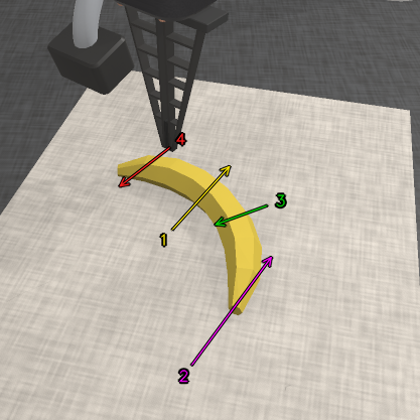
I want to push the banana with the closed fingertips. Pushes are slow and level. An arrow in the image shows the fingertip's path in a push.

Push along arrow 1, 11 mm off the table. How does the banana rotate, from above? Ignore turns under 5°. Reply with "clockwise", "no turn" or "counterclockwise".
clockwise
